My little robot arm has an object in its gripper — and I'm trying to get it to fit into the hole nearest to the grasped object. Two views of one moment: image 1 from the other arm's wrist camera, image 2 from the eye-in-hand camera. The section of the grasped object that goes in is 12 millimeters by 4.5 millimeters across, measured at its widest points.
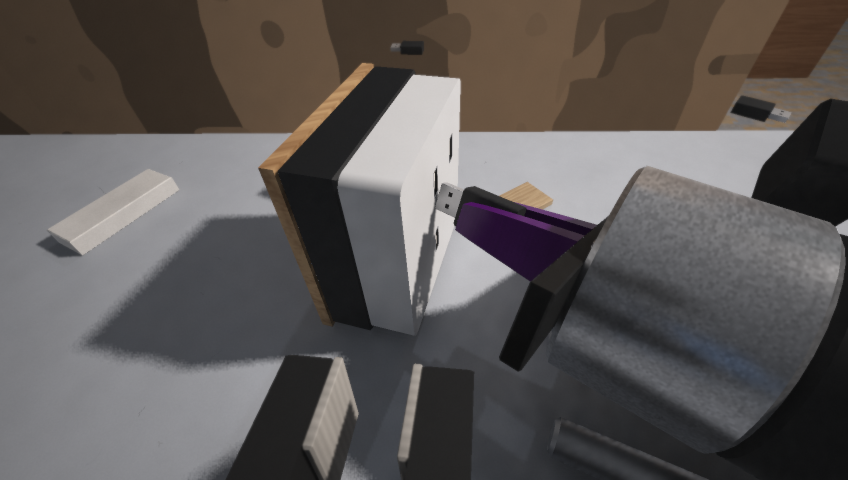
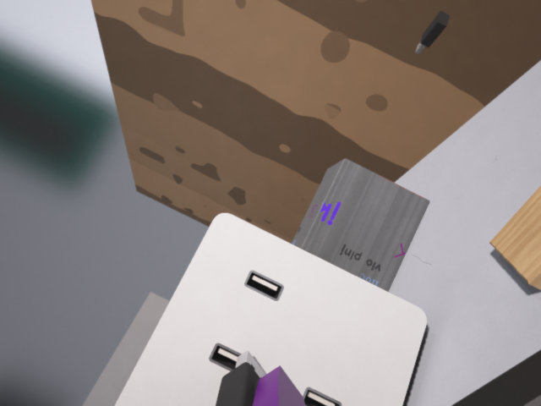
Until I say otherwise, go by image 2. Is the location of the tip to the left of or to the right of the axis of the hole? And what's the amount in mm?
7 mm right
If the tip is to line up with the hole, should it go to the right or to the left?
left
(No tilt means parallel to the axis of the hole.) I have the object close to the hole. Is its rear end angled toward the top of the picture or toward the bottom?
Bottom
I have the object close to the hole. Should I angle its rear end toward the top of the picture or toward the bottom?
Top
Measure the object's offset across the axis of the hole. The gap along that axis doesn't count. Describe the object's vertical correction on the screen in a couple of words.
Move it up
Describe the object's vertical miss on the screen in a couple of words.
Too far down
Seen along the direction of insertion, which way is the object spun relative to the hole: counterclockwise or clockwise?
It's spun clockwise.
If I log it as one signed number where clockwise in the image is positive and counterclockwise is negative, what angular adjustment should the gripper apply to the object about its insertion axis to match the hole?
-28°
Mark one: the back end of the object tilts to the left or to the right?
left
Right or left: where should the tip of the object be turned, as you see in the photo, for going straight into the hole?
left
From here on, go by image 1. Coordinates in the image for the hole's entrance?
(435, 182)
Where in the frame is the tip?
(440, 195)
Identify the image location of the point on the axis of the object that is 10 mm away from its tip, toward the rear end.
(459, 203)
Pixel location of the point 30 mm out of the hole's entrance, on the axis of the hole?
(506, 192)
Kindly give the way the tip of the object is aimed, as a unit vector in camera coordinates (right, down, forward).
[-0.80, -0.41, 0.45]
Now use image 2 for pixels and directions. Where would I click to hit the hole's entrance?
(230, 359)
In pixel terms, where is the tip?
(252, 367)
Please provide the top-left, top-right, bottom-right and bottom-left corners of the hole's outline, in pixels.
(217, 344), (249, 360), (243, 374), (210, 358)
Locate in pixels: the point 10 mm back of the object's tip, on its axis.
(251, 387)
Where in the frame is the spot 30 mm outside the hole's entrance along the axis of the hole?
(235, 387)
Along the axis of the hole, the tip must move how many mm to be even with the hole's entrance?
2 mm
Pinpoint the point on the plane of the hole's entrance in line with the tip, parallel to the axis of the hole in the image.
(252, 366)
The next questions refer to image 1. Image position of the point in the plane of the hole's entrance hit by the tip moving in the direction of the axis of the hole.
(436, 194)
